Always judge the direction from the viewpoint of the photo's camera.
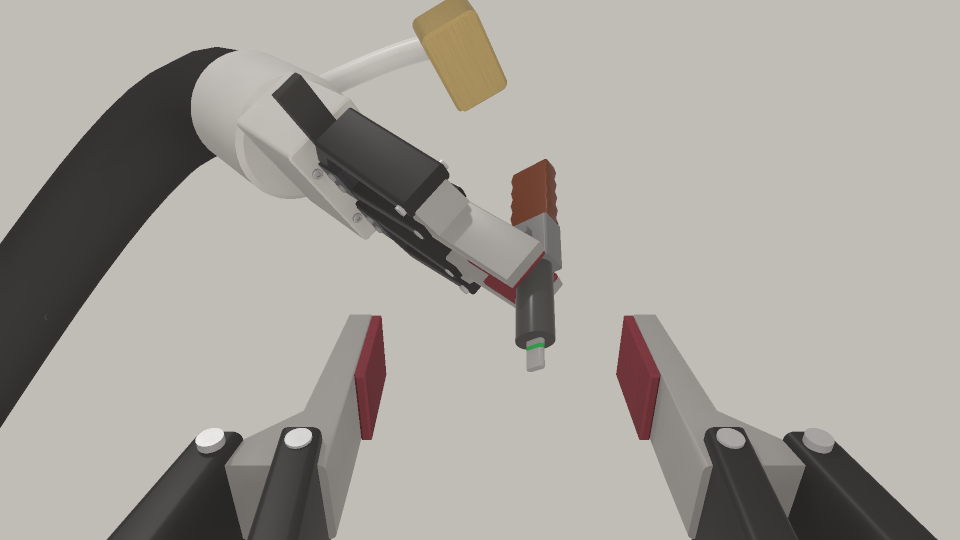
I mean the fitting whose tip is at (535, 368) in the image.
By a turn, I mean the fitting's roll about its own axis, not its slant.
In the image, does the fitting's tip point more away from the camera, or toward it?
toward

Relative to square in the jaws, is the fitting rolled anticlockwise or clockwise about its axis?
anticlockwise
